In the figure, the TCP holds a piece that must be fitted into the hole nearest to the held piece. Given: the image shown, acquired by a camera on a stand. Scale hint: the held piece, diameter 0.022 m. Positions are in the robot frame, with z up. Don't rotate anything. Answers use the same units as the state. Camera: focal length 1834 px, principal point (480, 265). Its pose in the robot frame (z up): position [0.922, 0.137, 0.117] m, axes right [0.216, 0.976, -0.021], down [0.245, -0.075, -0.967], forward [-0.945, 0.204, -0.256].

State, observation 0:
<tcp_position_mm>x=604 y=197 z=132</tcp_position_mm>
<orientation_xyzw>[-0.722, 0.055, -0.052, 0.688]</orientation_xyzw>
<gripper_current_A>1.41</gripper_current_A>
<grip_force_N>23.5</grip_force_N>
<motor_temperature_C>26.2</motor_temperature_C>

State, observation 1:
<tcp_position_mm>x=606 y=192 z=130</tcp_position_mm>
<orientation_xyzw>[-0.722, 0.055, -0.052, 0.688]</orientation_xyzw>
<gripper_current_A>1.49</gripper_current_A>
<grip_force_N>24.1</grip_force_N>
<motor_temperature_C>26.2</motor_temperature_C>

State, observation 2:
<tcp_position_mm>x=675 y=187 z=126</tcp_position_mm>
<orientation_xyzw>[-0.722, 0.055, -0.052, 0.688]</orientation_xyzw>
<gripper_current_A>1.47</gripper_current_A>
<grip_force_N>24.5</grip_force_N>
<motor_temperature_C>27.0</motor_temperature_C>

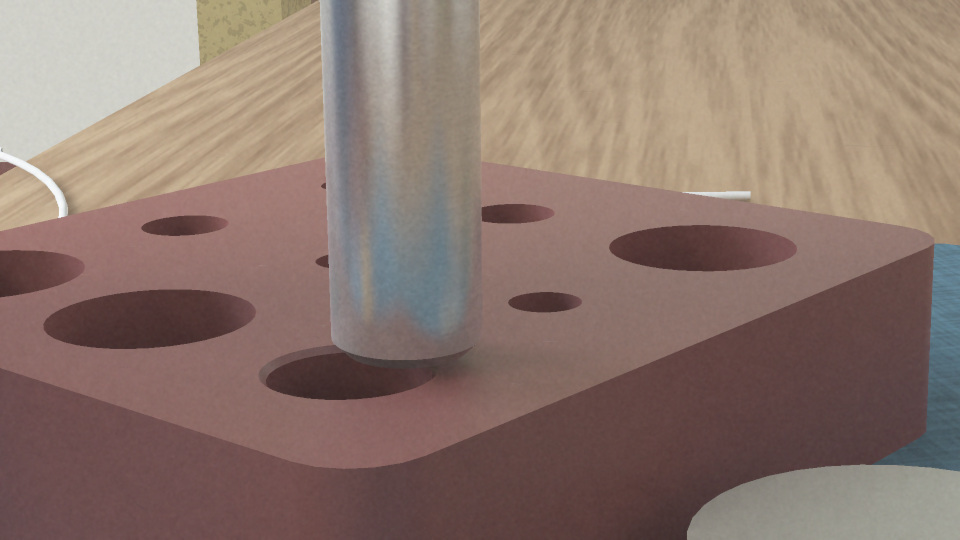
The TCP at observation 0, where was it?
x=604 y=197 z=132
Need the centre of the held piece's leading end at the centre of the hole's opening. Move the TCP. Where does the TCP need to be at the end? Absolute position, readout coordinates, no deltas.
x=677 y=178 z=124
